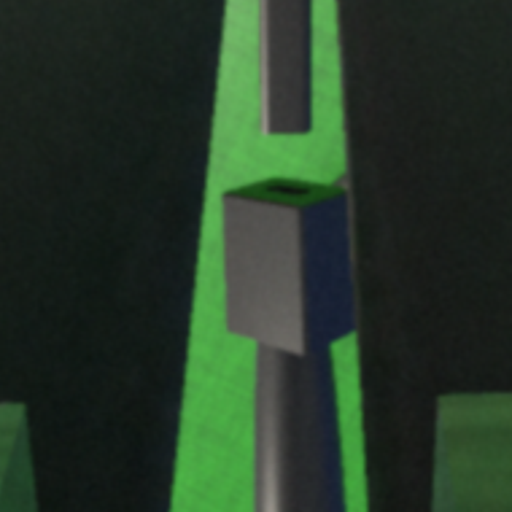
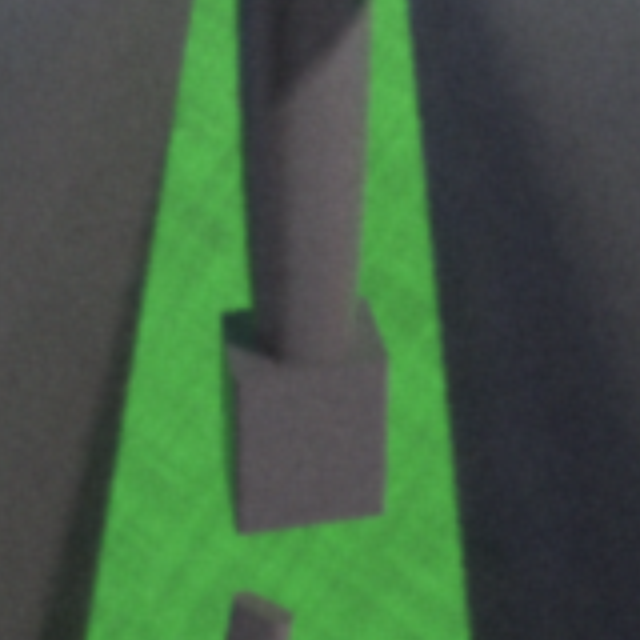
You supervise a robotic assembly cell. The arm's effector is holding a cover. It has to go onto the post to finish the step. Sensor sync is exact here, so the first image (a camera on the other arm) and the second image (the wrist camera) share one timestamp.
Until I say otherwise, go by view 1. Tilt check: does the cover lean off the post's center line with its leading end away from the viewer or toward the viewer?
away

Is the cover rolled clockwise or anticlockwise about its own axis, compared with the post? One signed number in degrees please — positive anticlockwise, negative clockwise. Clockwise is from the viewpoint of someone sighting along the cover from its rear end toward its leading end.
42

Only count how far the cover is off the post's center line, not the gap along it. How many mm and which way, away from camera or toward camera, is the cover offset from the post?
3.0 mm away from the camera.

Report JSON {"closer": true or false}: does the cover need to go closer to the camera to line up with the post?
{"closer": true}

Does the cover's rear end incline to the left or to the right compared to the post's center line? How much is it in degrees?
2 degrees right

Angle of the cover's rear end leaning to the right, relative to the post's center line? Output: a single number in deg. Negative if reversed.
2
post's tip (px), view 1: (286, 129)
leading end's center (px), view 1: (287, 190)
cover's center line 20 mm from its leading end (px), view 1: (294, 378)
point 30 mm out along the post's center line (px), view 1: (287, 375)
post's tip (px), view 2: (263, 606)
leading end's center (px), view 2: (302, 489)
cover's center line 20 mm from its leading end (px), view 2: (303, 279)
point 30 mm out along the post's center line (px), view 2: (335, 250)
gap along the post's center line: 8.9 mm
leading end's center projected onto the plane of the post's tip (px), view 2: (281, 592)
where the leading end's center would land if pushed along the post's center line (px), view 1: (286, 116)
